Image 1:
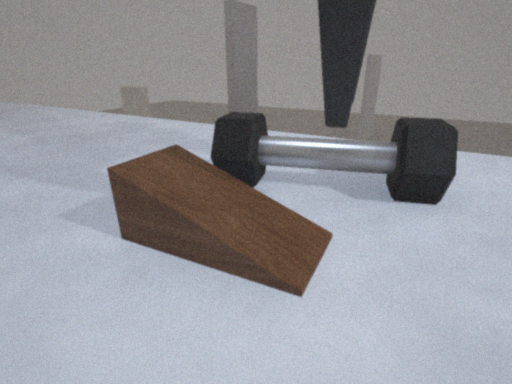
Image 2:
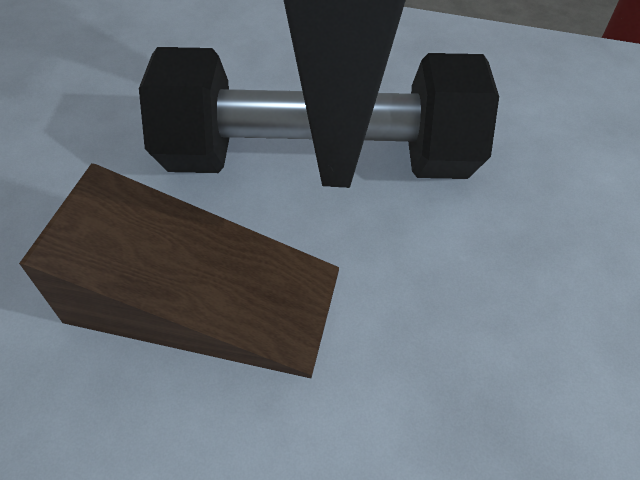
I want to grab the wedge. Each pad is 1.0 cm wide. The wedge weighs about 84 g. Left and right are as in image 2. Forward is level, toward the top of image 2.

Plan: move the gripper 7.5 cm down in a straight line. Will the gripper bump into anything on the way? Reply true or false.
true
